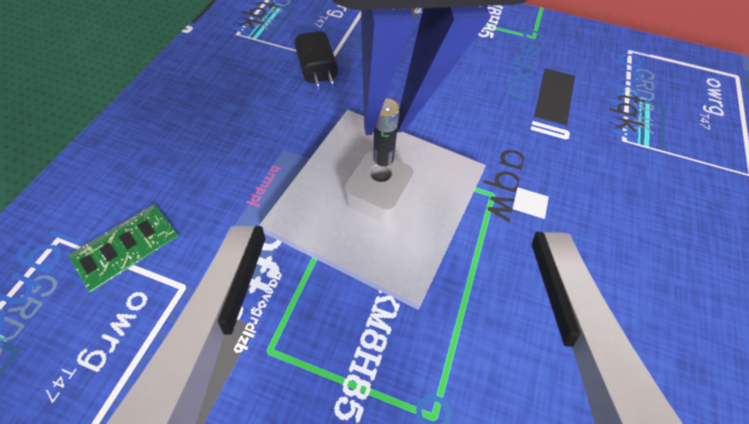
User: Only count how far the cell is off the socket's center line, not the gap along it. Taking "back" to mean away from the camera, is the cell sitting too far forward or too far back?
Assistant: too far forward

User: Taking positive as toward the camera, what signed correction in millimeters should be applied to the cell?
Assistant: -4.1 mm

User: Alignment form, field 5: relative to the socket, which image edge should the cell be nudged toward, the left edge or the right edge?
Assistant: Left edge

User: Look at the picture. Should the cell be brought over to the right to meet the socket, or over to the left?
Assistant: left

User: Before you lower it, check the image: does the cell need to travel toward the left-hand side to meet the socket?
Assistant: Yes

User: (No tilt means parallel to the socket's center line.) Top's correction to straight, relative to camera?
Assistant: 4° away from the camera.

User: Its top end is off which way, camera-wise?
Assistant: Toward the camera.

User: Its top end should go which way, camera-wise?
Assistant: Away from the camera.
